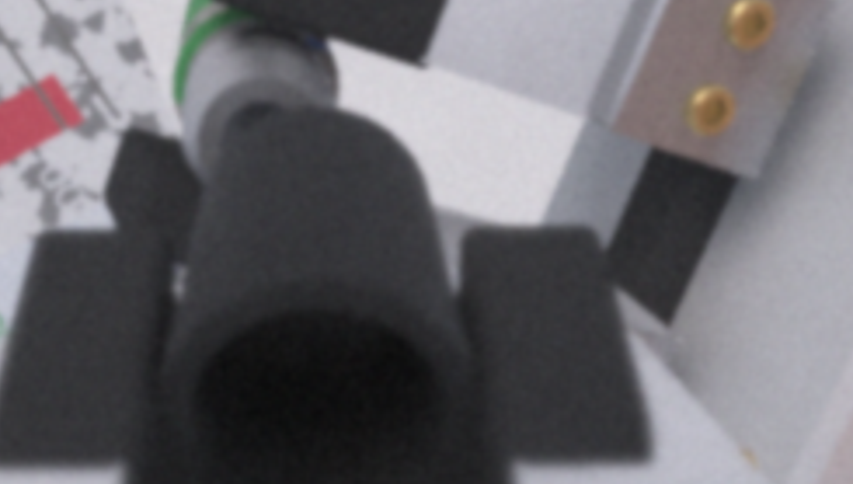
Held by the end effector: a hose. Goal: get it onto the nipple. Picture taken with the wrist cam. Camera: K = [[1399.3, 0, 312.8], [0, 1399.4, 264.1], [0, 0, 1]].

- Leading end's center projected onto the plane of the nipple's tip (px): [308, 181]
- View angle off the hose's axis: 20 degrees
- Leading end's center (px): [316, 216]
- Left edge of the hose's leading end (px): [200, 215]
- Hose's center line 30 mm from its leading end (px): [317, 416]
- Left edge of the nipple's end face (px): [197, 142]
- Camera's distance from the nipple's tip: 10.7 cm
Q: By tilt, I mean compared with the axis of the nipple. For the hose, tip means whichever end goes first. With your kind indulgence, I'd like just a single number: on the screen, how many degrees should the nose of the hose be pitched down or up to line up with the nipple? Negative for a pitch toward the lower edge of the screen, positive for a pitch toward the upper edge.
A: -4°
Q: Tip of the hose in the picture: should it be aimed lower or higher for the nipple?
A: lower
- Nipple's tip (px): [262, 142]
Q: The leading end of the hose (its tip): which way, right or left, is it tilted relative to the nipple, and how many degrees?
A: Right, 3°
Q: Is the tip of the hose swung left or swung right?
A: It's swung right.
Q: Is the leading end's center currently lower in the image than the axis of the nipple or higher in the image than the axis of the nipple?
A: Lower
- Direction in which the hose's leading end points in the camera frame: [0.00, -0.37, 0.93]
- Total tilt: 5 degrees
